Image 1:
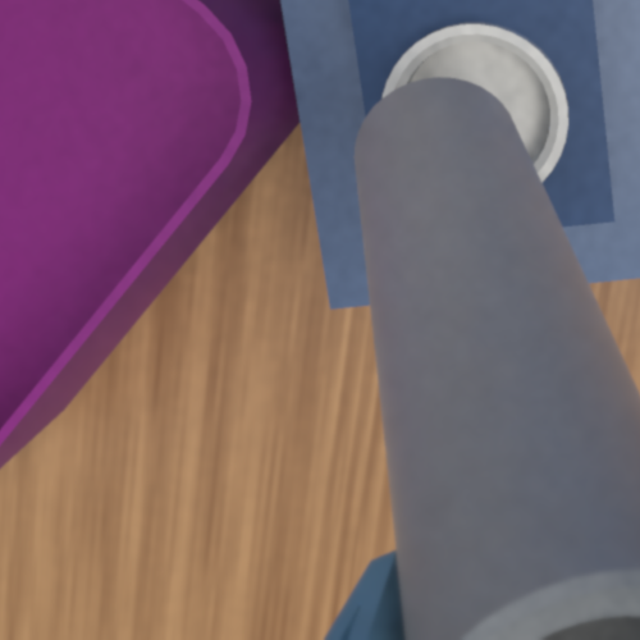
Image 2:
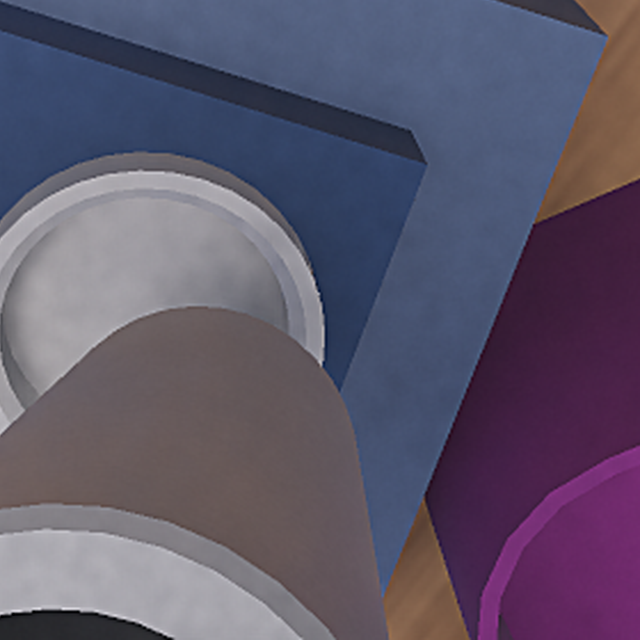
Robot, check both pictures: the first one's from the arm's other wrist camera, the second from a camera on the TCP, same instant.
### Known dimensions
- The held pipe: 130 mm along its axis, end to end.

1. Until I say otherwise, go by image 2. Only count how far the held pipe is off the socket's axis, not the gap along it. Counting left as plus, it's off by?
-5.5 mm

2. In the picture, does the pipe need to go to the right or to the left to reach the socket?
It needs to go to the left.

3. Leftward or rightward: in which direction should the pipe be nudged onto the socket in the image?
Leftward

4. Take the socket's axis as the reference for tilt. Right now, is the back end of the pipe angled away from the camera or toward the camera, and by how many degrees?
Toward the camera, 19.5 degrees

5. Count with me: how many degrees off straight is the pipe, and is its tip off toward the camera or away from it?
19.5 degrees, away from the camera.

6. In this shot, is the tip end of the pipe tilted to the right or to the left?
It's tilted to the right.
